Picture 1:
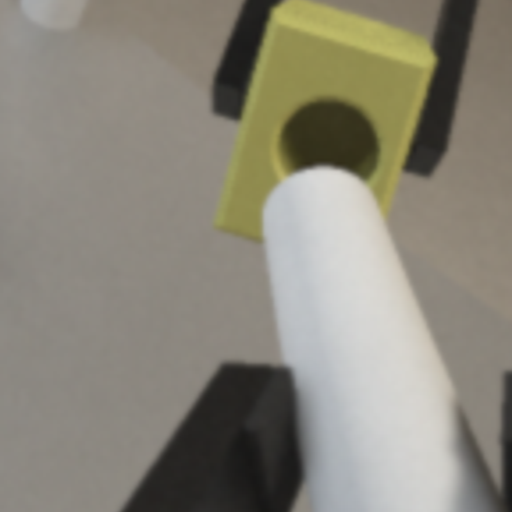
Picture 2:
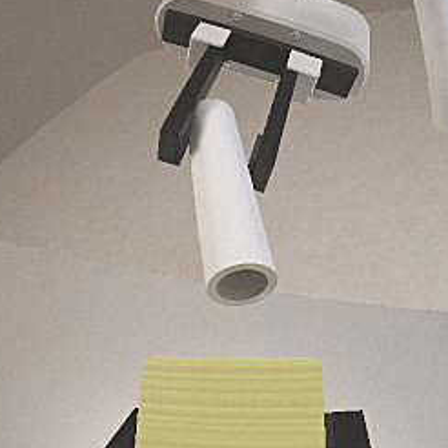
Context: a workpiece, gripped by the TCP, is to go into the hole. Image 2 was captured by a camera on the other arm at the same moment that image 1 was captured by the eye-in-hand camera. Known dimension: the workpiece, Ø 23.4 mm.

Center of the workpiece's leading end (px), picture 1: x=320, y=219
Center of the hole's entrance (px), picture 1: x=328, y=151
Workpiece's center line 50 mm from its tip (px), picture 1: x=366, y=381
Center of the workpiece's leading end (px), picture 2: x=242, y=285
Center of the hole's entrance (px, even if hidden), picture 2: x=241, y=382
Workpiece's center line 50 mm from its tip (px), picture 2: x=222, y=184
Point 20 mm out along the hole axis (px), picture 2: x=243, y=317
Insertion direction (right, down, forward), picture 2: [0.01, 0.81, -0.59]
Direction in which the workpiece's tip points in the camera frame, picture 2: [0.24, 0.69, -0.69]
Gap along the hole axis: 33 mm
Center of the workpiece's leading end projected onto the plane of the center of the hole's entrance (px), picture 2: x=238, y=386
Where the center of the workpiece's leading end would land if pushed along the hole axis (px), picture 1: x=329, y=175
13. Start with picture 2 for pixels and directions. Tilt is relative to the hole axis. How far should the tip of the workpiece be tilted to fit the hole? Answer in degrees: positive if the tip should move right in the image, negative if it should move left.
-12°
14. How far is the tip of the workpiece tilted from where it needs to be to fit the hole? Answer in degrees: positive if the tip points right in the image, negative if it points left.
+12°
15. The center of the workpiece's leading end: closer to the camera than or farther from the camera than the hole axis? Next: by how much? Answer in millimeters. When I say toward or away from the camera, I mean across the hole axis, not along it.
Farther, 6 mm
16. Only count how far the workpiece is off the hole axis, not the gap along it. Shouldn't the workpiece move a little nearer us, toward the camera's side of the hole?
Yes
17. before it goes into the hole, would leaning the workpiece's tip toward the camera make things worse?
yes
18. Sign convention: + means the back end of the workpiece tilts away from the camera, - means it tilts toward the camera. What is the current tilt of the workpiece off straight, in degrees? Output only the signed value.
+10
